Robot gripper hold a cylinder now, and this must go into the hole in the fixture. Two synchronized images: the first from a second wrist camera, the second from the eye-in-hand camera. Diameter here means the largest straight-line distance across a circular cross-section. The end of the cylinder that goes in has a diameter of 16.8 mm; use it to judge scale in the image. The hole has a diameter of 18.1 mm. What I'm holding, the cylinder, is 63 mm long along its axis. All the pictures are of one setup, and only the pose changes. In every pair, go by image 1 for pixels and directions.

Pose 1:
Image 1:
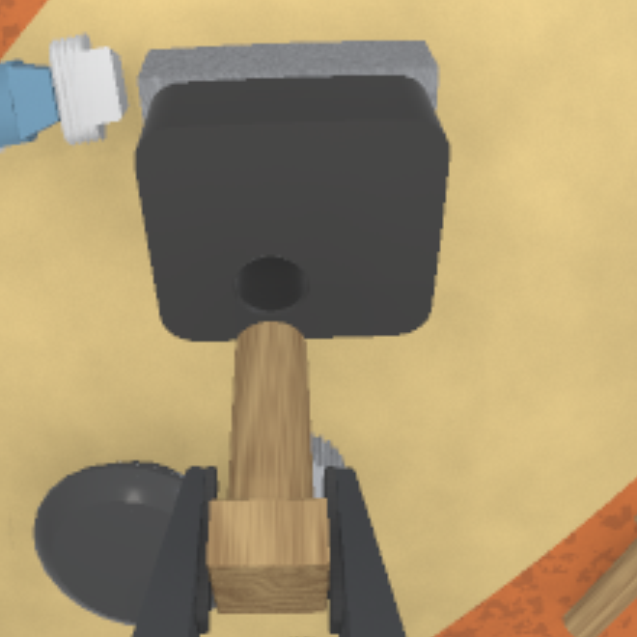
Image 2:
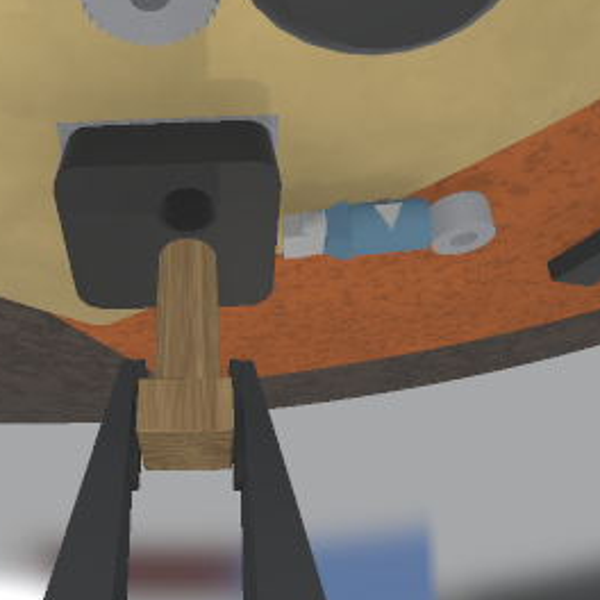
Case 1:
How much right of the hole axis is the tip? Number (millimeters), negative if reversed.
0.0
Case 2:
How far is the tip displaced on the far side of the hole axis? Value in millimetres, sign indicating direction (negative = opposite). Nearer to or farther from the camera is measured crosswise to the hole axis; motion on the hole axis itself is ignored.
0.0
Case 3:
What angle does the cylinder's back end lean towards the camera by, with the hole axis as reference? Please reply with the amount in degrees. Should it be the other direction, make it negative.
0
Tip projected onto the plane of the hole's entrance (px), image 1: x=271, y=286
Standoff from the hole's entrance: 22.4 mm

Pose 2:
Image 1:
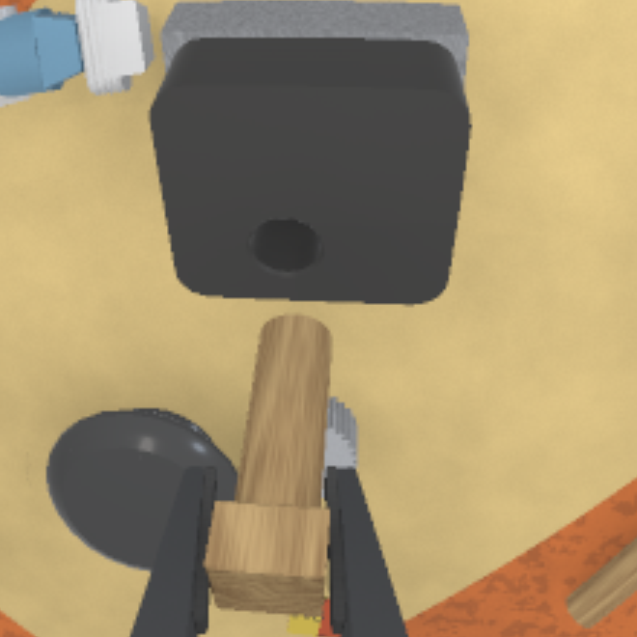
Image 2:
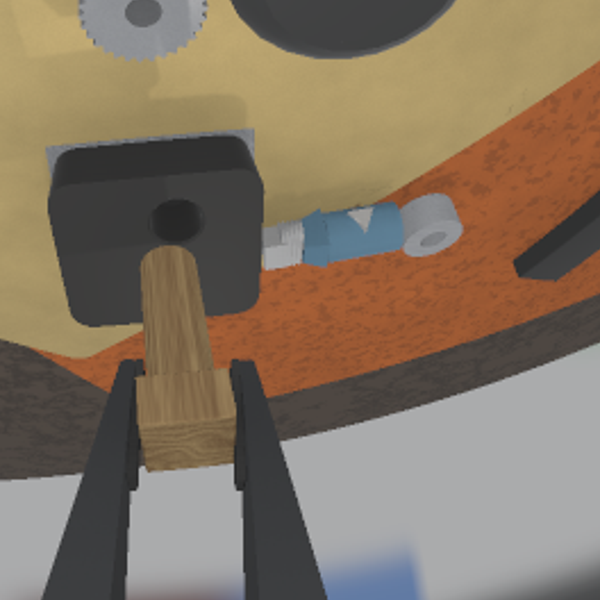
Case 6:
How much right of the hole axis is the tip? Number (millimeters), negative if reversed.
+5.1
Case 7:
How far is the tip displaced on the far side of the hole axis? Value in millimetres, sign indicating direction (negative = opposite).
+3.0
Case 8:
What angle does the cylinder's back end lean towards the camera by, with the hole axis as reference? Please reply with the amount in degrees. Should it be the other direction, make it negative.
0
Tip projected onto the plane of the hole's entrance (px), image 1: x=304, y=259
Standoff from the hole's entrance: 27.5 mm

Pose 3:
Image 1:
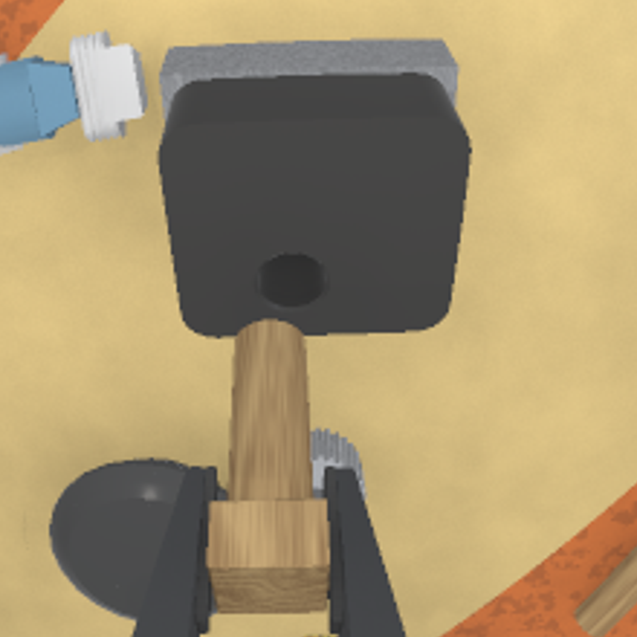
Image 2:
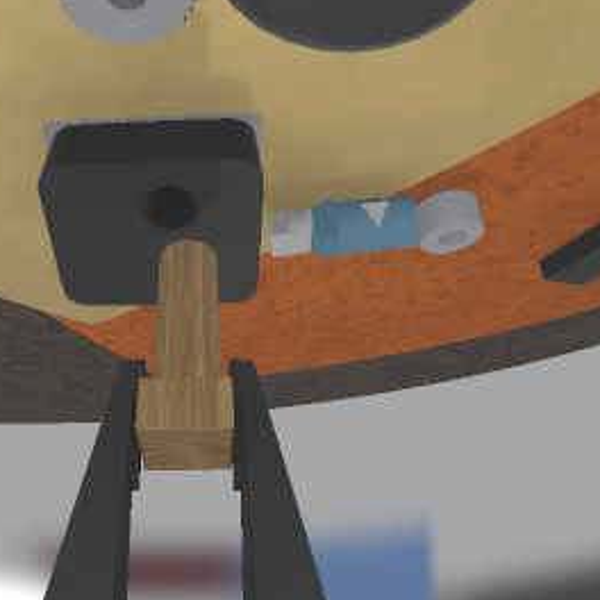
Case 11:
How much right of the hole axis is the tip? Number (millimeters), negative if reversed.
-5.6
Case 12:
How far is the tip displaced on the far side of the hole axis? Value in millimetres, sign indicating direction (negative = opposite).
-0.7
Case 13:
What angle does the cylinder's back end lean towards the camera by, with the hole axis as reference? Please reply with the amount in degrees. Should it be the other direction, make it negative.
-1
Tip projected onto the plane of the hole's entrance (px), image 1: x=270, y=281
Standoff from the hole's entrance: 23.7 mm

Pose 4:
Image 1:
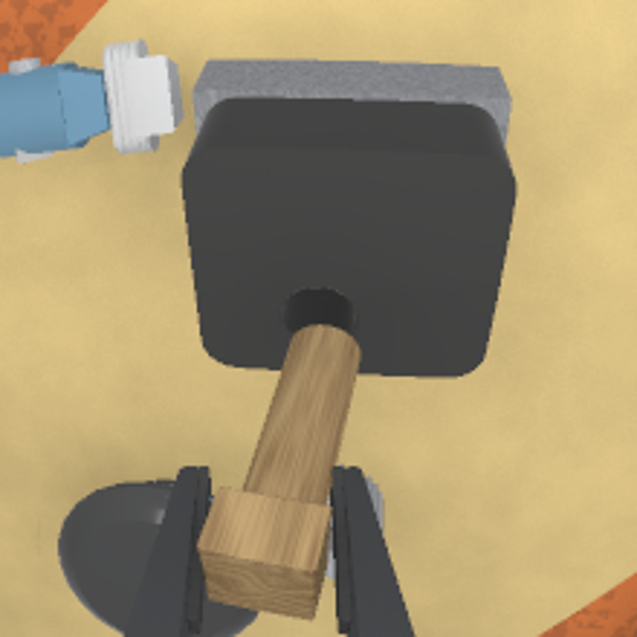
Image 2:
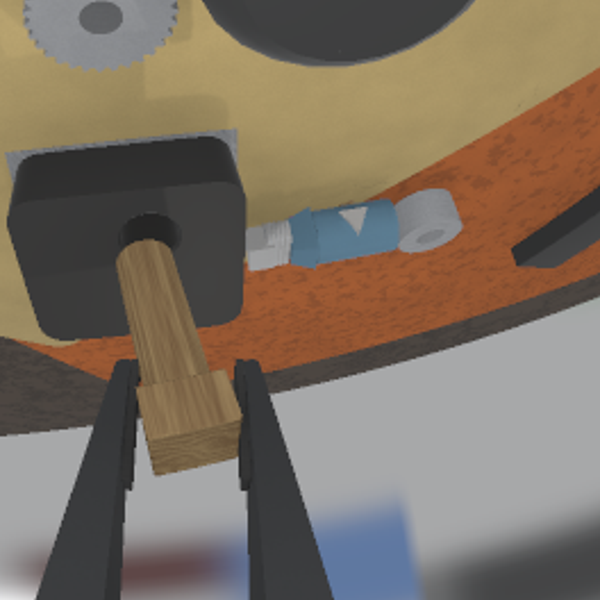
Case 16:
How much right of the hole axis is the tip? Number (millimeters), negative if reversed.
+2.4
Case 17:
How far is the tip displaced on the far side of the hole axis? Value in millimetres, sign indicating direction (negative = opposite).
+0.5
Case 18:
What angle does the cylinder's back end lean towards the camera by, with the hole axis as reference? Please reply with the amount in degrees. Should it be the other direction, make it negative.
0
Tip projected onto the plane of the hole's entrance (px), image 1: x=328, y=321
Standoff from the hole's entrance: 10.8 mm
